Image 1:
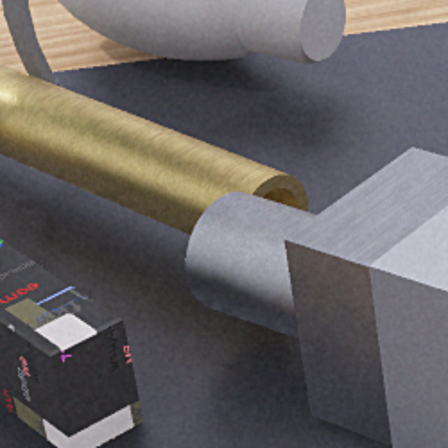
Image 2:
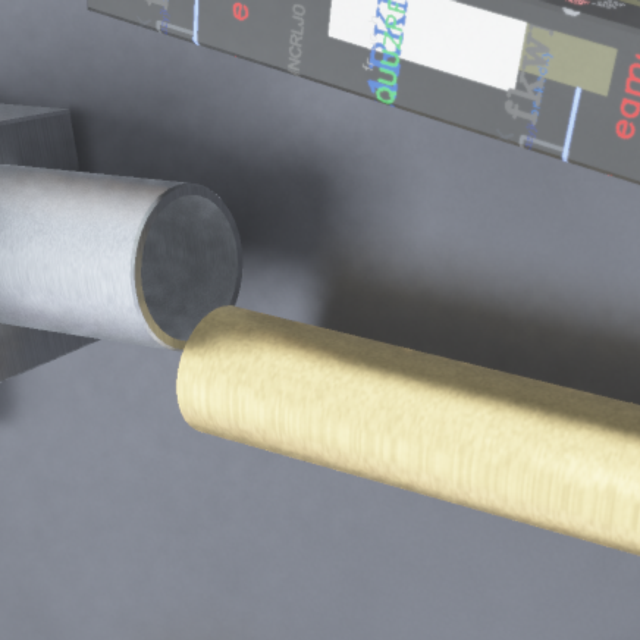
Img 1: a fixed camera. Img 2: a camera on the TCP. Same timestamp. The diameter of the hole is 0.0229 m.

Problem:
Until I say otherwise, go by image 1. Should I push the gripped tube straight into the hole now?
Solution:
Not yet. Swing the gripped tube's rear end 3° toward the bottom of the picture and 4° nearer to the camera, pivoting on its tip. Move the gripped tube 9.7 mm toward the bottom of the picture and 14.8 mm nearer to the camera. Then guide it straight in.
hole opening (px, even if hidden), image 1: (225, 249)
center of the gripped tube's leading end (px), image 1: (274, 219)
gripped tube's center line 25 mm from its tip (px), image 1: (201, 190)
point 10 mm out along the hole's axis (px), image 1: (192, 238)
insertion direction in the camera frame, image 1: [0.80, 0.24, -0.55]
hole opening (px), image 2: (192, 268)
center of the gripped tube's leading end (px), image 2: (219, 369)
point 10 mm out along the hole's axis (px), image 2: (245, 275)
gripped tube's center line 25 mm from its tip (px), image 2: (352, 404)
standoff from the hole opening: 1.1 mm
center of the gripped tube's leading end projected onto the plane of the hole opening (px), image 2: (214, 368)
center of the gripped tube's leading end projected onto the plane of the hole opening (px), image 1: (278, 221)
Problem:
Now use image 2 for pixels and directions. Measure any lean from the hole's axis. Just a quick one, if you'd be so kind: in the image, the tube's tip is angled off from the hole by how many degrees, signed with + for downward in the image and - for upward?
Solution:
-5°
